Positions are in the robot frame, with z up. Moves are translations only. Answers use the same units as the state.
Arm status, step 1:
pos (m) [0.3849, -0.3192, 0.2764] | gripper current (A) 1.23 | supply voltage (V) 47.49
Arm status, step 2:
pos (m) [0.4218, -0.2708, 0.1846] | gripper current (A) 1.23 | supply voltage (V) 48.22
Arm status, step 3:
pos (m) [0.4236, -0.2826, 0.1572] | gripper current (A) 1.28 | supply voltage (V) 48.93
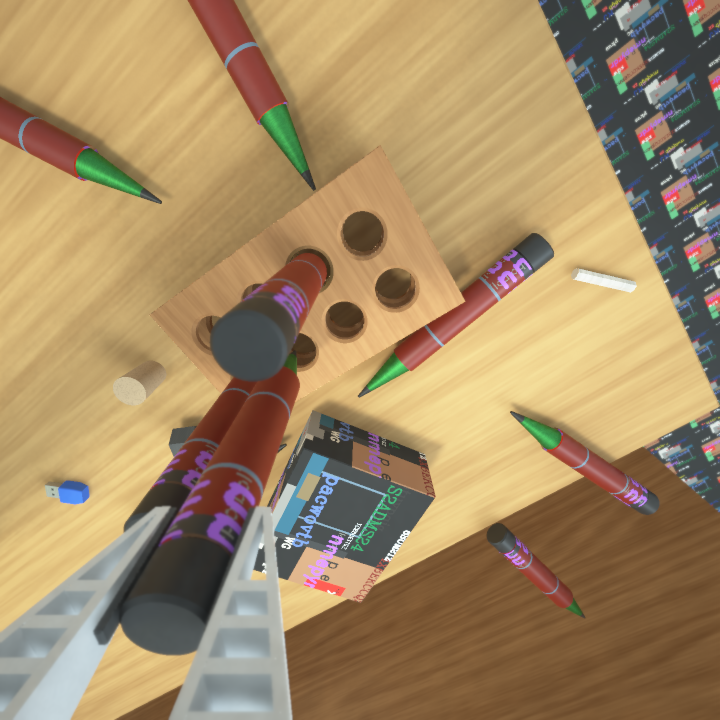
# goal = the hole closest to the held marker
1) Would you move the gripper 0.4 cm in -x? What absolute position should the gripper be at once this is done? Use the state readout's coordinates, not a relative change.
[0.4196, -0.2826, 0.1572]
